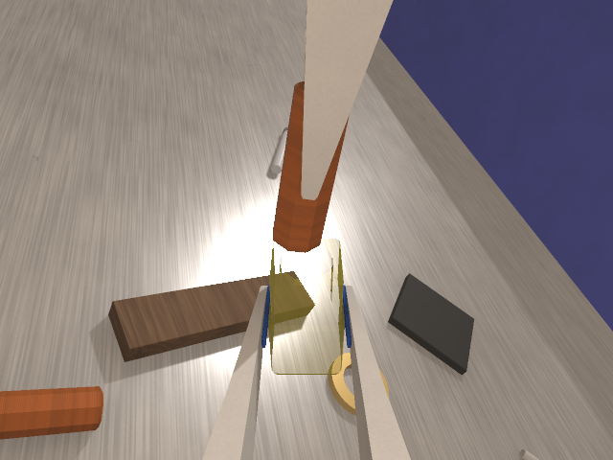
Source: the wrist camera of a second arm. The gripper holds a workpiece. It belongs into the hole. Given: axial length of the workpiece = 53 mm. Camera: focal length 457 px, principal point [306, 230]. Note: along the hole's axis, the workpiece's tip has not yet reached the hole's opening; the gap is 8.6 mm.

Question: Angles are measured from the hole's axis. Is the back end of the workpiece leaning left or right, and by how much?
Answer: Right, 9.4°
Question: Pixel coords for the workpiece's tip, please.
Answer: [295, 239]
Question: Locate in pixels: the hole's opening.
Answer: [306, 260]
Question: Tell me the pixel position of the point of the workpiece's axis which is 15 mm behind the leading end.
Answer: [302, 202]
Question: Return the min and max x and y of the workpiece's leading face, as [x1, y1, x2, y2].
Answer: [275, 227, 315, 252]
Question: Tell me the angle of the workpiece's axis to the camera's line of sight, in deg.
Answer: 54.6 deg
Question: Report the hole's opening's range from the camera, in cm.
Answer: 16.2 cm
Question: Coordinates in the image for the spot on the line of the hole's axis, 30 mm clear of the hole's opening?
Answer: [306, 188]
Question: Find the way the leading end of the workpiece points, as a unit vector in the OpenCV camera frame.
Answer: [-0.16, 0.81, 0.56]
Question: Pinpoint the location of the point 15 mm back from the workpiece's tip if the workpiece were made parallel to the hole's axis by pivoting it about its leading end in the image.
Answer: [295, 203]
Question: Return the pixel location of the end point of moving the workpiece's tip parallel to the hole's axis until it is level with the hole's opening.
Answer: [296, 258]
